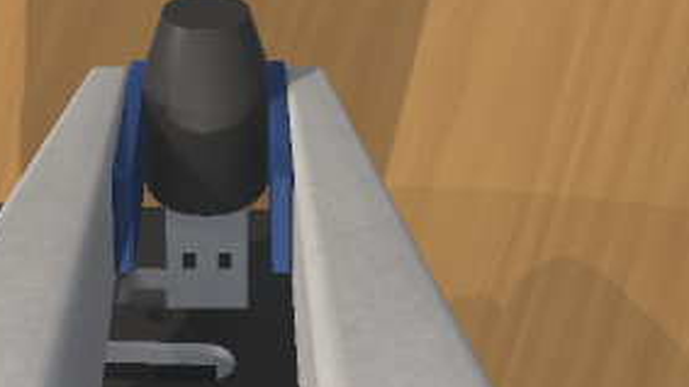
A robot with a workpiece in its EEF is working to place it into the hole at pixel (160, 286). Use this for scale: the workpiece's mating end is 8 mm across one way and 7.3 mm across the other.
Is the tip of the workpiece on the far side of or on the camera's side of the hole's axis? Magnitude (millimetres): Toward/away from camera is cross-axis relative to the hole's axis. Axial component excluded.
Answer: 5 mm to the camera's side
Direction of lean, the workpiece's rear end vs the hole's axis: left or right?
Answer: Left
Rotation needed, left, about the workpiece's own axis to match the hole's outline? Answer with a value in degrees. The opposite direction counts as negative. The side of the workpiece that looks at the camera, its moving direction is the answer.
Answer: 1
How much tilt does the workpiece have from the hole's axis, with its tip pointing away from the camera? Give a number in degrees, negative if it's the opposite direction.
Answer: 11
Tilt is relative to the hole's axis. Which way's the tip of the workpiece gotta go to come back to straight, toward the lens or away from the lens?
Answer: Toward
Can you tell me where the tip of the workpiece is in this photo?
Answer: [207, 286]
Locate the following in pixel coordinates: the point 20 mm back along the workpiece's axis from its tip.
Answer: [206, 112]
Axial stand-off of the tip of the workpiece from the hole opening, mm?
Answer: 2 mm
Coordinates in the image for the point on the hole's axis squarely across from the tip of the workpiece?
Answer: [160, 265]
